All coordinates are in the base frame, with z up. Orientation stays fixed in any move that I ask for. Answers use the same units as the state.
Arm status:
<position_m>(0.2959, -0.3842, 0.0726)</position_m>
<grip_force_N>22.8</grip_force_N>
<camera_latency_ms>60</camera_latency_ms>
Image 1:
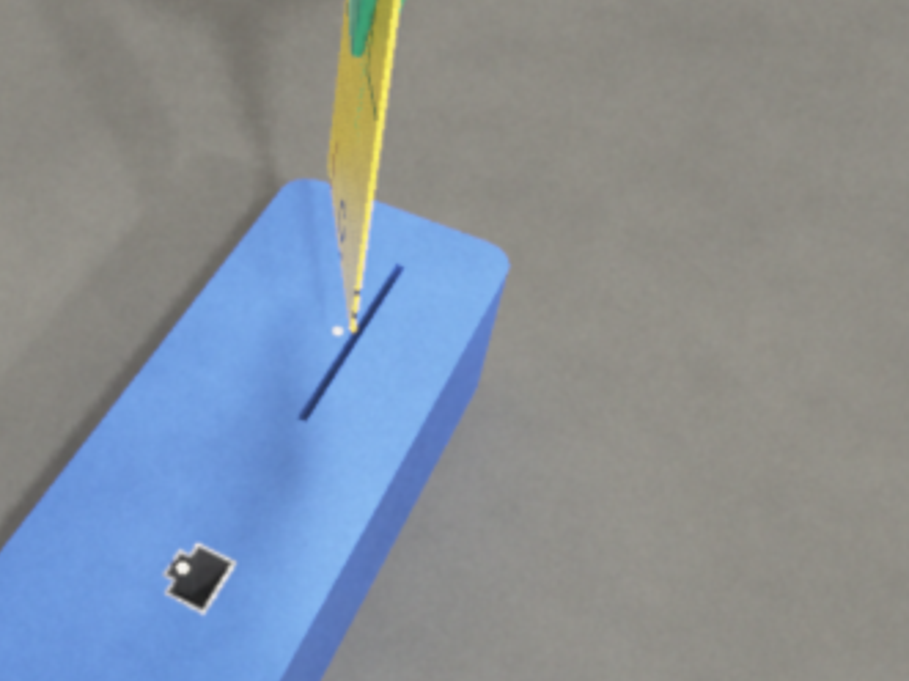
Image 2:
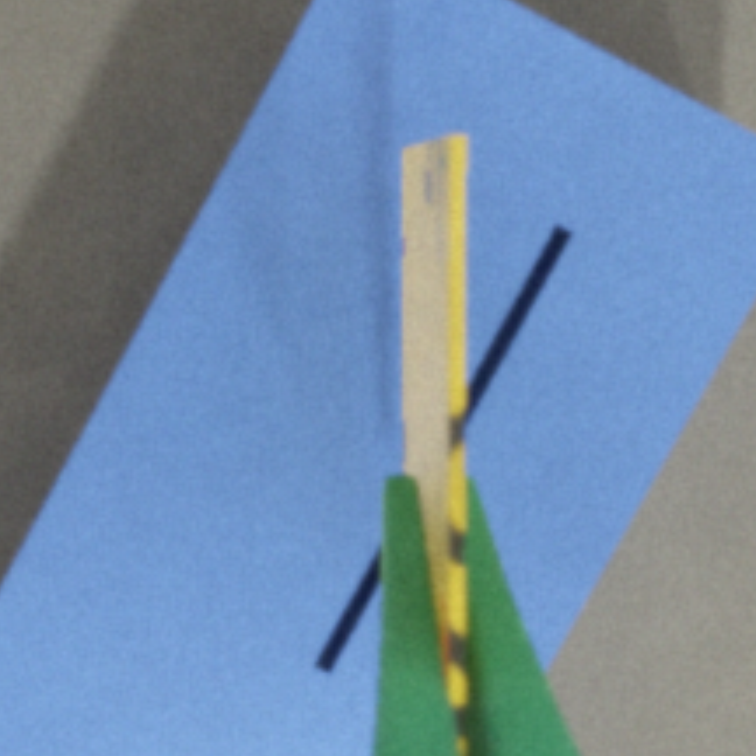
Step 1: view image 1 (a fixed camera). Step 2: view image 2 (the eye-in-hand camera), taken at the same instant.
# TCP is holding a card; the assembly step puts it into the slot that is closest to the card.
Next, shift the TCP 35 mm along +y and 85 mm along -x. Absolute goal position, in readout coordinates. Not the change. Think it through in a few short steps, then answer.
Now at (0.2959, -0.3842, 0.0726)
Move by (-0.0850, 0.0350, 0.0000)
x: 0.2959 - 0.0850 = 0.2109
y: -0.3842 + 0.0350 = -0.3492
z: 0.0726 + 0.0000 = 0.0726
Final answer: (0.2109, -0.3492, 0.0726)
